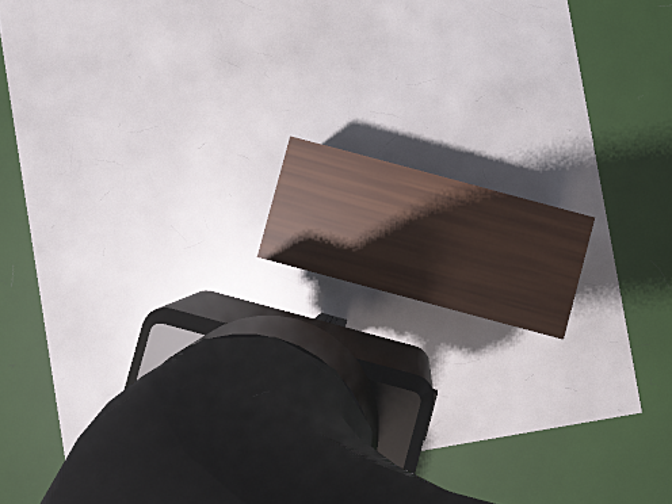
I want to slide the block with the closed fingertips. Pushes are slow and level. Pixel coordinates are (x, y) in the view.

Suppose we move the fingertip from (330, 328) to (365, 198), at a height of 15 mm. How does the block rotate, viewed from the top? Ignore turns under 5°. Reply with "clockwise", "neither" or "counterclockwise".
clockwise
